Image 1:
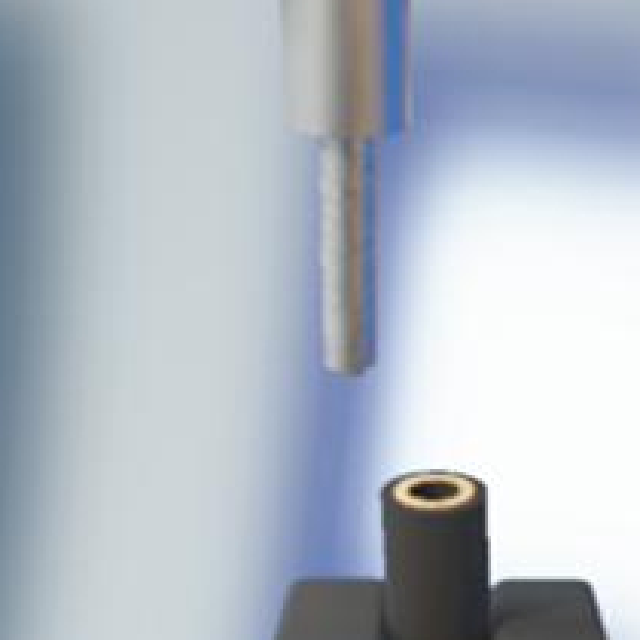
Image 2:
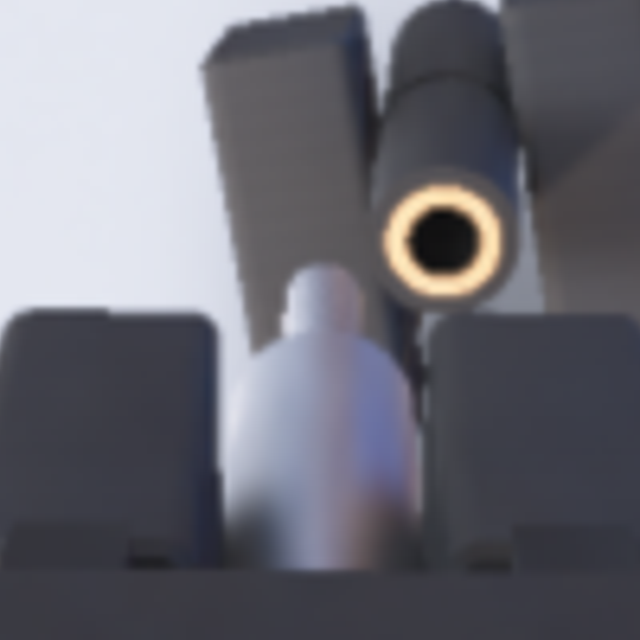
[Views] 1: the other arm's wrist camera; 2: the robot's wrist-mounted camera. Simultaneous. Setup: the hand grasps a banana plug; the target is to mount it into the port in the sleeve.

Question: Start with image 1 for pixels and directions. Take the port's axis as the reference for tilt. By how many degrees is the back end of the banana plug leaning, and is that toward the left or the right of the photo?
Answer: 3°, toward the right.
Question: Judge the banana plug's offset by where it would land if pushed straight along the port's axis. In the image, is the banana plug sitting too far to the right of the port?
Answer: No
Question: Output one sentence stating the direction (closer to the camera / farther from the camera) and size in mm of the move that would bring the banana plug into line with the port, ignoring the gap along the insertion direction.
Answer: Move it 1 mm closer to the camera.
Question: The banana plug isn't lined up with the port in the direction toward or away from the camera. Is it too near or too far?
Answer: Too far
